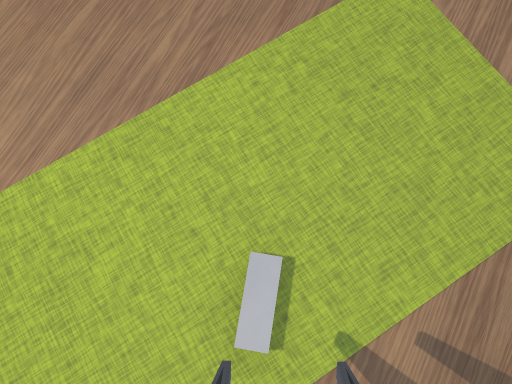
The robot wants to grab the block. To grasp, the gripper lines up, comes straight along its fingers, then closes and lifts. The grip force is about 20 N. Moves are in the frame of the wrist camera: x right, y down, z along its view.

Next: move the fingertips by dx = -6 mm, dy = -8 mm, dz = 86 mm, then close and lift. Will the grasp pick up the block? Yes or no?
Yes

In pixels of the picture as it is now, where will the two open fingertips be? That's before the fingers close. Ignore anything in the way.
[230, 294] and [298, 294]

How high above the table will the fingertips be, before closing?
9 mm

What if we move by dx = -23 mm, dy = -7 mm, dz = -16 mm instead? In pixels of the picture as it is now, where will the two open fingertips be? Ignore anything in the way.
[171, 372] and [288, 373]

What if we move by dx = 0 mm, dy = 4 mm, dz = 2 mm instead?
[231, 374] and [335, 375]
